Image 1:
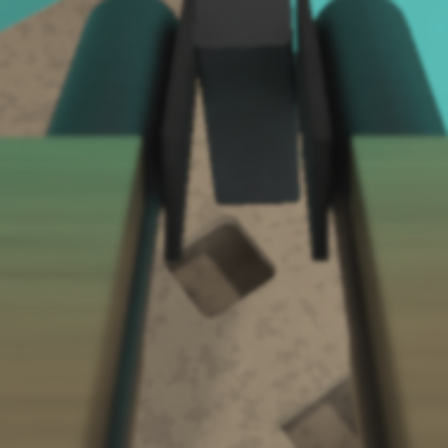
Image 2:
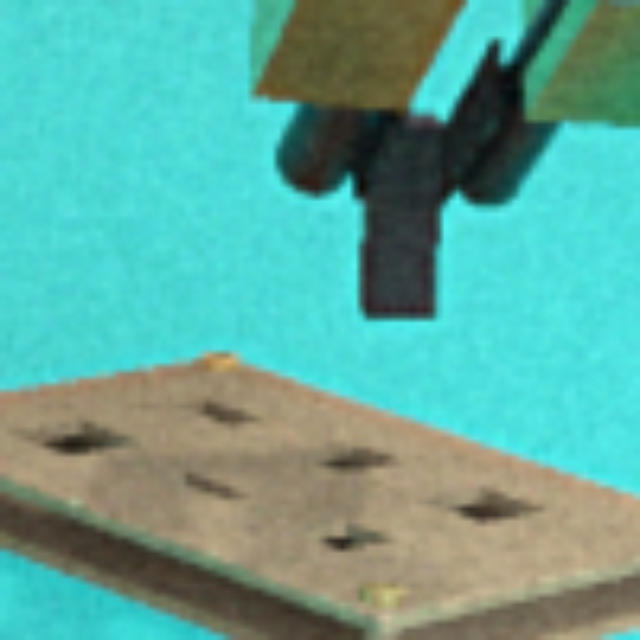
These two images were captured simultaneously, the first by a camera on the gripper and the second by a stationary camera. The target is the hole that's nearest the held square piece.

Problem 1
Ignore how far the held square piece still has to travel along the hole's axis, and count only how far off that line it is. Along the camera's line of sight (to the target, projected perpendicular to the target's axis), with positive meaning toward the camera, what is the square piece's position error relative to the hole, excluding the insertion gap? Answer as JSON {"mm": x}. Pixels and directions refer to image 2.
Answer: {"mm": -1}
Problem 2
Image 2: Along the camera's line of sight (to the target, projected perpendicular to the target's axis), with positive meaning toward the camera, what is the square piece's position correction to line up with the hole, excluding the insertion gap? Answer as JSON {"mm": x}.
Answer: {"mm": 1}
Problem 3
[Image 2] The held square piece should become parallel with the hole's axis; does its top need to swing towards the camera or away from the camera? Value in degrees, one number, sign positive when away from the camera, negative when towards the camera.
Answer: -2
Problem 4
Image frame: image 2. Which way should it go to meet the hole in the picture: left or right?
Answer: Left
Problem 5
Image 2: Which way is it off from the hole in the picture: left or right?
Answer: Right
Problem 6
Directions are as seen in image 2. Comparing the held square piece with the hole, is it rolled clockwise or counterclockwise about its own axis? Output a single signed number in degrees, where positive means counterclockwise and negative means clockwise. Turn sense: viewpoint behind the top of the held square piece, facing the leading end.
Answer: -36
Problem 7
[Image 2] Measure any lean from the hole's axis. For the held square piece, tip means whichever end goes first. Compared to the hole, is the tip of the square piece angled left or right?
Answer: Right.
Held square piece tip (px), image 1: (257, 168)
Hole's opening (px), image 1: (219, 264)
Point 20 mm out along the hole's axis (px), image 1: (212, 182)
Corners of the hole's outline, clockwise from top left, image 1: (157, 256), (229, 209), (281, 273), (207, 322)
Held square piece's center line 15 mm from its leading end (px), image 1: (250, 91)
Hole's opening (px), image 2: (348, 457)
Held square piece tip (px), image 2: (396, 313)
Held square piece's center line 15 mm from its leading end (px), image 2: (401, 212)
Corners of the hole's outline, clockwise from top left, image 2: (290, 453), (349, 442), (405, 461), (347, 473)
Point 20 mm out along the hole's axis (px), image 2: (358, 326)
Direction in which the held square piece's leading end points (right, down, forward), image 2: [-0.06, 0.98, 0.19]
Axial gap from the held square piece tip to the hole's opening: 22 mm
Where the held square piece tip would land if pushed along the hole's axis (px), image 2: (385, 457)
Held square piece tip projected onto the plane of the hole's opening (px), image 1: (260, 260)
